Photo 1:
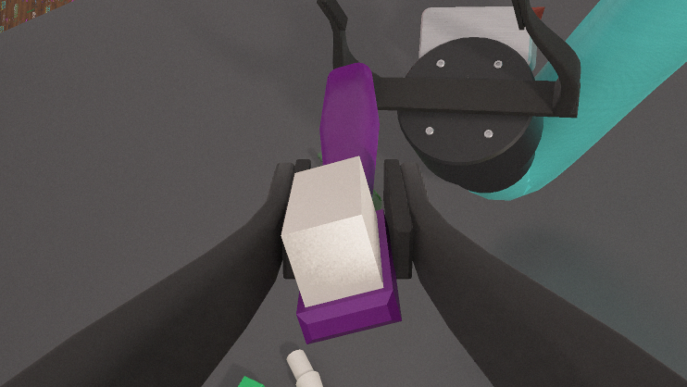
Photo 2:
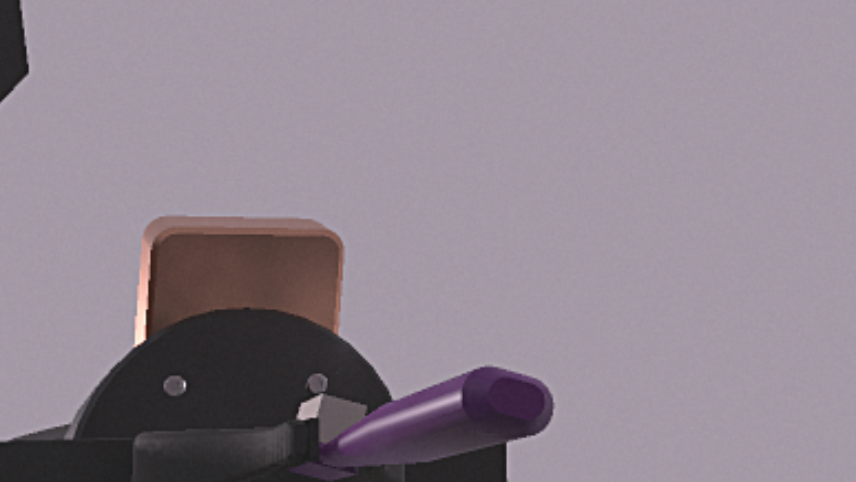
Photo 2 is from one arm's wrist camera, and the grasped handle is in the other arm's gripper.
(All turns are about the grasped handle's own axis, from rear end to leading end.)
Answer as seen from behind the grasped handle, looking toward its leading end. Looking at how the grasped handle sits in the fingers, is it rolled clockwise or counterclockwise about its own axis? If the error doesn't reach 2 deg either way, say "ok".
Counterclockwise

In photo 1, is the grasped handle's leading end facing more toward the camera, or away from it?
Away

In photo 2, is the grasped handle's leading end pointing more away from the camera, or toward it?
Toward
